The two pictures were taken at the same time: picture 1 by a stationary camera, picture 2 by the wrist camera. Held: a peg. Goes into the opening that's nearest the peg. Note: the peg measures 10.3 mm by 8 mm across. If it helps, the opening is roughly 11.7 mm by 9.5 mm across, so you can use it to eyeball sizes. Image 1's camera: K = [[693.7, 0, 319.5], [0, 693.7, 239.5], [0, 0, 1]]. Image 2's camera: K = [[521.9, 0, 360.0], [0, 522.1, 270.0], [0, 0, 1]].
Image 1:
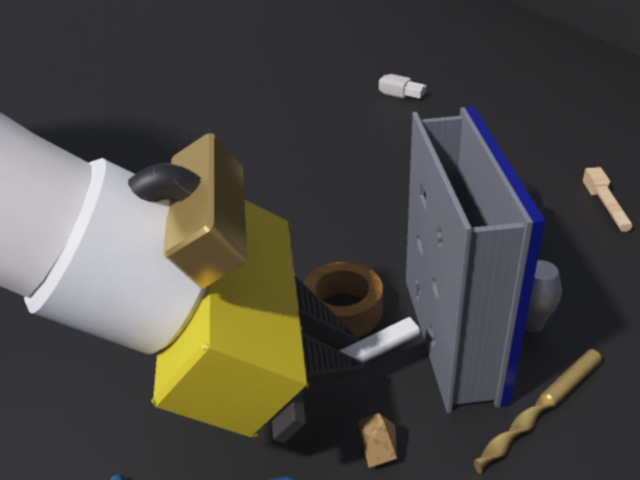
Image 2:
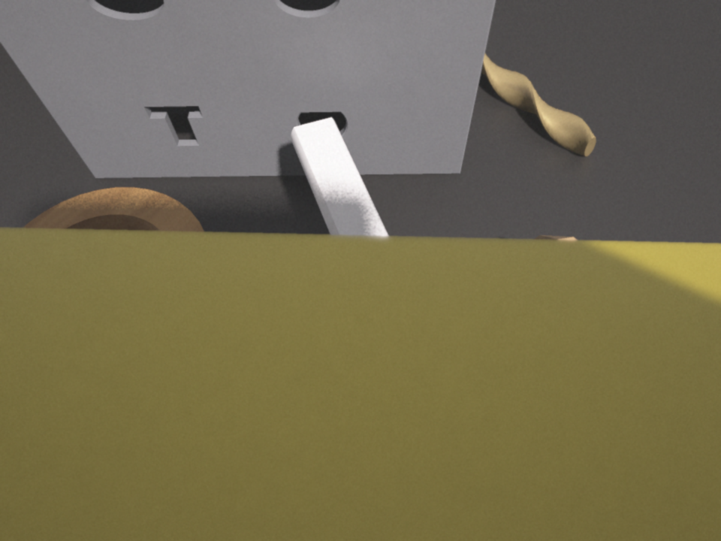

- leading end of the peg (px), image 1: (414, 326)
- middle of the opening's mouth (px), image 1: (432, 335)
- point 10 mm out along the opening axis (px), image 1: (412, 337)
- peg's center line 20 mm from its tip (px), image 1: (380, 342)
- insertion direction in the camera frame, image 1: [0.99, -0.10, 0.06]
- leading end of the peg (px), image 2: (313, 131)
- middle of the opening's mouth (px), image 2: (322, 124)
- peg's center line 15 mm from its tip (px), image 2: (336, 184)
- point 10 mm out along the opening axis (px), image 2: (320, 156)
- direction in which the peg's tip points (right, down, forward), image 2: [-0.36, -0.83, 0.42]
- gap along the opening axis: 9.5 mm
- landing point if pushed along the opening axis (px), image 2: (315, 101)
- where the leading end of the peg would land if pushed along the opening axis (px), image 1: (432, 324)
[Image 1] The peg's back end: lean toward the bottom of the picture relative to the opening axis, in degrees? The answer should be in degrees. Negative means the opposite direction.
18
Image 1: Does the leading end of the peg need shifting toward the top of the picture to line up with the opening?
no
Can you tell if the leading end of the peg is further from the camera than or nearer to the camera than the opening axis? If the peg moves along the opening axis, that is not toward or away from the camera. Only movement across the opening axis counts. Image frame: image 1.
nearer
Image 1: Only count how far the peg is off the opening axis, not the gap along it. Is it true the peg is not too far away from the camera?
Yes
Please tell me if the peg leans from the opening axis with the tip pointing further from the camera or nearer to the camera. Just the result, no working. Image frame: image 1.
further
